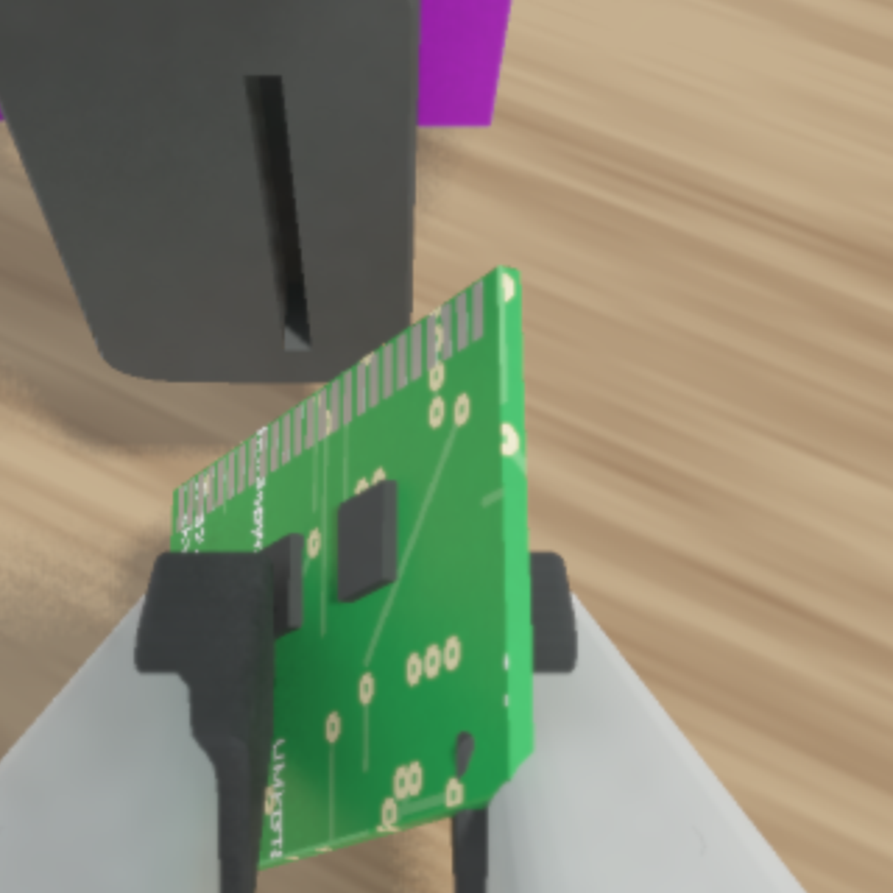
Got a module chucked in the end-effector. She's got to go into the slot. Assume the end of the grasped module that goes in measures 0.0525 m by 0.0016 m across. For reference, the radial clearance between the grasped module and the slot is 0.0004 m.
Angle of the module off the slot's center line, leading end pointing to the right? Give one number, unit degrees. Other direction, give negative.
-1
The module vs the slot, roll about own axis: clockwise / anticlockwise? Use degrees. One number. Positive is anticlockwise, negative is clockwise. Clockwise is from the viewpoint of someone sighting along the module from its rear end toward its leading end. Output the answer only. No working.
-27
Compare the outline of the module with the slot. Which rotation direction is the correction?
Counterclockwise
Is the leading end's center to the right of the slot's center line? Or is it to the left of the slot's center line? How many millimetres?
right, 3 mm
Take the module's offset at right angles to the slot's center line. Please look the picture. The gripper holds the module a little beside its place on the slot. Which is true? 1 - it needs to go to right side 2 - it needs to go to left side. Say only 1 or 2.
2
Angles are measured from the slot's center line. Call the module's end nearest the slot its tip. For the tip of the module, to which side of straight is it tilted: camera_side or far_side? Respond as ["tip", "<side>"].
["tip", "far_side"]
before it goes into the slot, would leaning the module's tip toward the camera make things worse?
no
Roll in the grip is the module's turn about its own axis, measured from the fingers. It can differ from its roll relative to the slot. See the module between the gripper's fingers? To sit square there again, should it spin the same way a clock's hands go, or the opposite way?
It should spin the opposite way to a clock's hands, by 27°.
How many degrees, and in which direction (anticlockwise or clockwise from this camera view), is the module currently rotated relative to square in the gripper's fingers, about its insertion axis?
27°, clockwise
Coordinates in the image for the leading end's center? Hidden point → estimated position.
(322, 393)
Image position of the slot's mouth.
(283, 234)
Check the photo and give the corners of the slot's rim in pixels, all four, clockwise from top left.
(243, 75), (281, 75), (312, 350), (284, 349)
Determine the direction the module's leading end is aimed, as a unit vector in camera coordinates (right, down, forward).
[0.00, -0.90, 0.43]
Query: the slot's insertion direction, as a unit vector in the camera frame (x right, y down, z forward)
[0.01, -0.92, 0.40]
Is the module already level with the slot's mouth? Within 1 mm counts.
no
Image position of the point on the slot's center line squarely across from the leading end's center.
(277, 392)
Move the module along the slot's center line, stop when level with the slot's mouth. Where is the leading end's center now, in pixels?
(327, 235)
